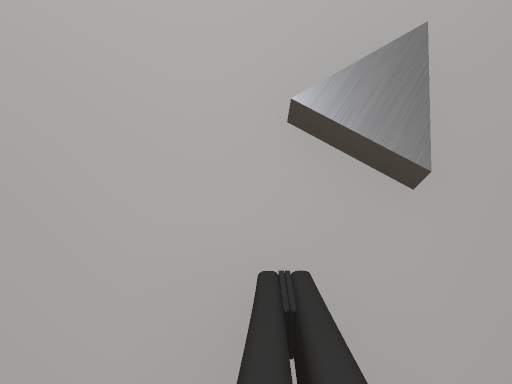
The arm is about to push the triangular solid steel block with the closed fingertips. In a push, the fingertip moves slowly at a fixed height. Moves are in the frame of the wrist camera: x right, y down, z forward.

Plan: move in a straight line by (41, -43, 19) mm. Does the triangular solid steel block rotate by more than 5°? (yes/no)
yes

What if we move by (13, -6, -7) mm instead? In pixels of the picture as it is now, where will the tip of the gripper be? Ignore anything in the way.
(333, 279)
